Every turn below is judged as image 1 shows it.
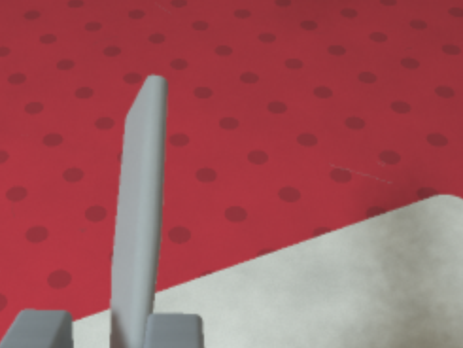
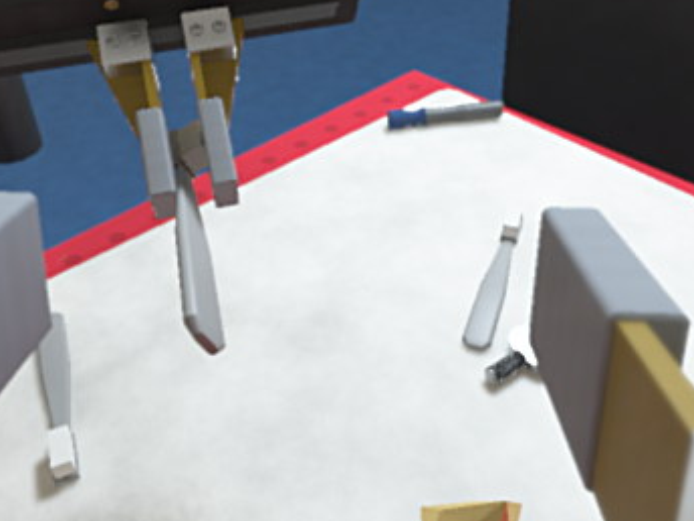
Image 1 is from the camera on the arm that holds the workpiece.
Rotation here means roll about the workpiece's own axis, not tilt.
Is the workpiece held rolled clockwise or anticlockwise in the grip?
Clockwise
